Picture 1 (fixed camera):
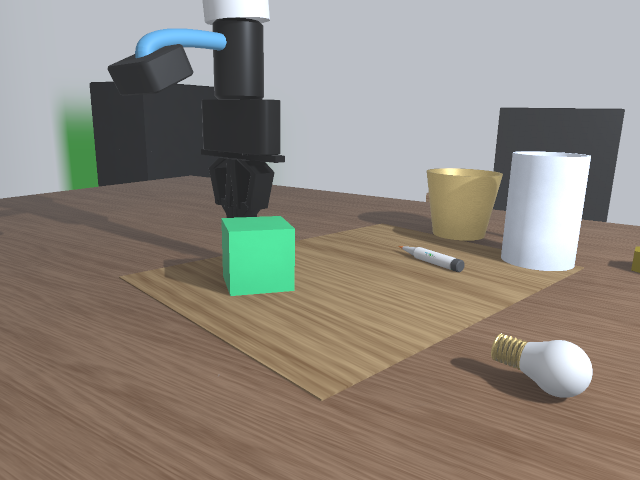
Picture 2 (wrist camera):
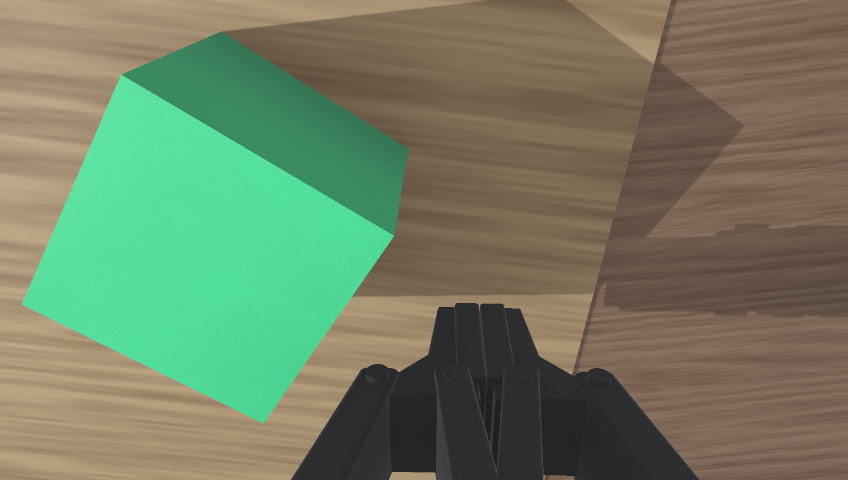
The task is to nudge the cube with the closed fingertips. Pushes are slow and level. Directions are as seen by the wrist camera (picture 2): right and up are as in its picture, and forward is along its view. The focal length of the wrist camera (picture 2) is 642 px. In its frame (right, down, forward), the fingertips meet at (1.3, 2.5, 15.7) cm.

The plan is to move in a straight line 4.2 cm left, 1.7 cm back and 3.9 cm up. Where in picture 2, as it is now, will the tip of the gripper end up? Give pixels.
(289, 176)

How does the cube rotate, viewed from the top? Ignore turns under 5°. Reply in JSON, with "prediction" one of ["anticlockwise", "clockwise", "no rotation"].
{"prediction": "anticlockwise"}
